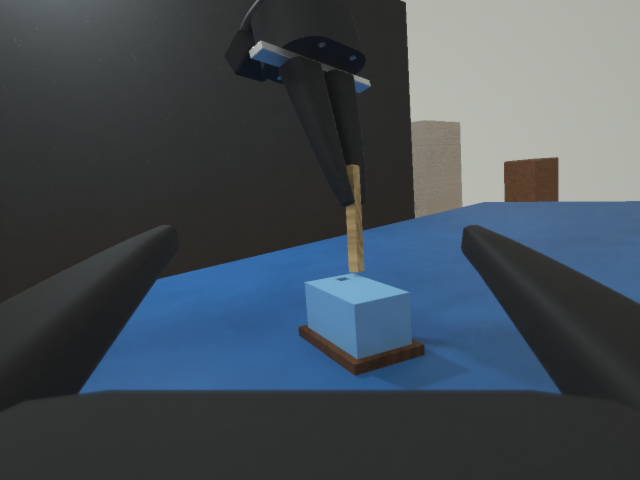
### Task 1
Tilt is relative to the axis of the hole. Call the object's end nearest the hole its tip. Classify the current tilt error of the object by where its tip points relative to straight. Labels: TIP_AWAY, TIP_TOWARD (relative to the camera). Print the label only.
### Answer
TIP_TOWARD
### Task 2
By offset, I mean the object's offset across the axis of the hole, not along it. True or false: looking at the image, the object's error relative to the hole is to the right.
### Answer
True
